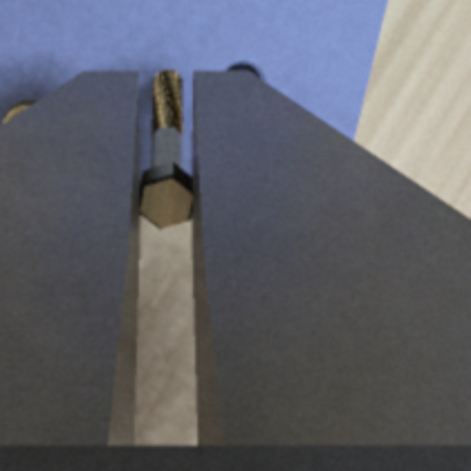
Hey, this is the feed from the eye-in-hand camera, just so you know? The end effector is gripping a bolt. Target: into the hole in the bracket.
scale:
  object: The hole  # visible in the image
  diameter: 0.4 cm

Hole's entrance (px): (241,83)
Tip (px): (168,82)
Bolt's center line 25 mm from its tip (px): (166,192)
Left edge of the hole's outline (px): (221,84)
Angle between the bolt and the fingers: 1.1°
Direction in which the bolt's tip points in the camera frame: [0.01, -0.39, 0.92]
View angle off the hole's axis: 21.7°
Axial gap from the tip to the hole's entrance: 1.0 mm
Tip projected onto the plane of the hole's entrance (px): (168,78)
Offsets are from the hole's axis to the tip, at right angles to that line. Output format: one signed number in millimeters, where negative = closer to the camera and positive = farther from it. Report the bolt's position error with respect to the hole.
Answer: -1.1
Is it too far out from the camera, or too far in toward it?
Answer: Too far in toward the camera, 1.1 mm.
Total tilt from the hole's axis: 0.7°
